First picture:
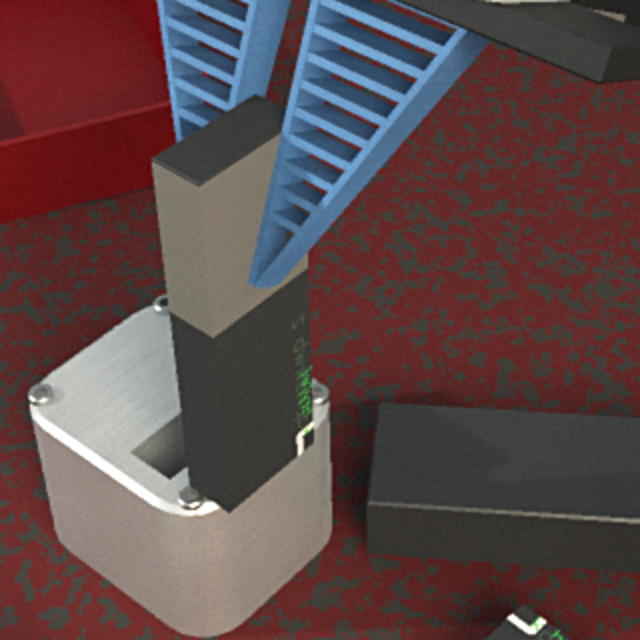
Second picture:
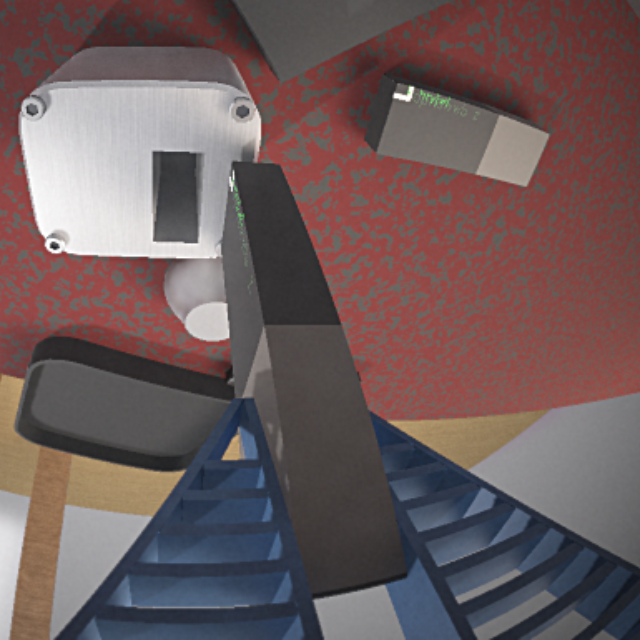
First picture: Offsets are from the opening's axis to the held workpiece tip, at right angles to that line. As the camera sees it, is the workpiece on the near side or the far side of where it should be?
the near side

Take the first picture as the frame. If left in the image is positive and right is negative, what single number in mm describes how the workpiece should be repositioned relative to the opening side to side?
+12 mm

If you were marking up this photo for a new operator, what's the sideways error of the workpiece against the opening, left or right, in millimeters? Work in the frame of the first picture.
Right, 12 mm
